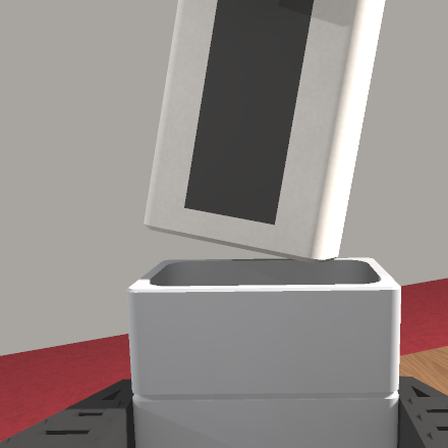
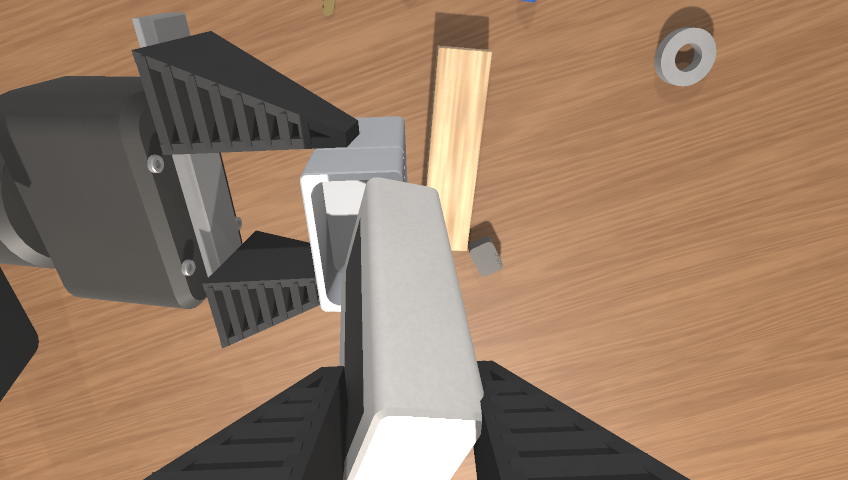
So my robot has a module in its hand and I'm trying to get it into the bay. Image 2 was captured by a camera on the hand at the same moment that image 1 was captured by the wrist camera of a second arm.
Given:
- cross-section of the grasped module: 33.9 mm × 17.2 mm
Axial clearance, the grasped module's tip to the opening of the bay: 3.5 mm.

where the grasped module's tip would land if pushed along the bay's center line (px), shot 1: (242, 262)

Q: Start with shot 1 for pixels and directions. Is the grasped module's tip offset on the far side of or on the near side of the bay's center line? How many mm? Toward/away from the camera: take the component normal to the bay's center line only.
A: far side, 8 mm

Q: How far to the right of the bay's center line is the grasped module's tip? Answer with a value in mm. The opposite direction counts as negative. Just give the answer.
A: -4

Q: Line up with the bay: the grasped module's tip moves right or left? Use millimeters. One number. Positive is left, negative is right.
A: -4
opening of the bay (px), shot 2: (358, 247)
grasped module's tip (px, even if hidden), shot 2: (387, 237)
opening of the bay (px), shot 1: (266, 271)
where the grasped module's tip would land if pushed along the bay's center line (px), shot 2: (387, 230)
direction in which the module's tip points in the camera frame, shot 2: [-0.11, -0.64, 0.76]
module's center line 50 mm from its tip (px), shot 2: (402, 424)

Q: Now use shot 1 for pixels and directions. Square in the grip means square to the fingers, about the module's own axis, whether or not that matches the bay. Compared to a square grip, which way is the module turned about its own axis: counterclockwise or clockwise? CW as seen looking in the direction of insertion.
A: clockwise

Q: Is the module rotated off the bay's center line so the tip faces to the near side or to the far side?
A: near side

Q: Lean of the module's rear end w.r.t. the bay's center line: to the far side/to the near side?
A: far side

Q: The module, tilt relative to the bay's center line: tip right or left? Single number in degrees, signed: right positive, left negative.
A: -11
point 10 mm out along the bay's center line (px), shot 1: (265, 212)

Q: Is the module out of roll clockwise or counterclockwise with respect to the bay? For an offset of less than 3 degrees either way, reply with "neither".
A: clockwise
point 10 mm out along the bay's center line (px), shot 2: (354, 268)
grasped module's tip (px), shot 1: (242, 244)

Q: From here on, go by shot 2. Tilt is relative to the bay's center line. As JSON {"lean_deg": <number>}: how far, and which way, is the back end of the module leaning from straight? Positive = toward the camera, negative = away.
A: {"lean_deg": -10}

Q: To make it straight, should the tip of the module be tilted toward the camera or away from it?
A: The tip should be tilted 10° away from the camera.
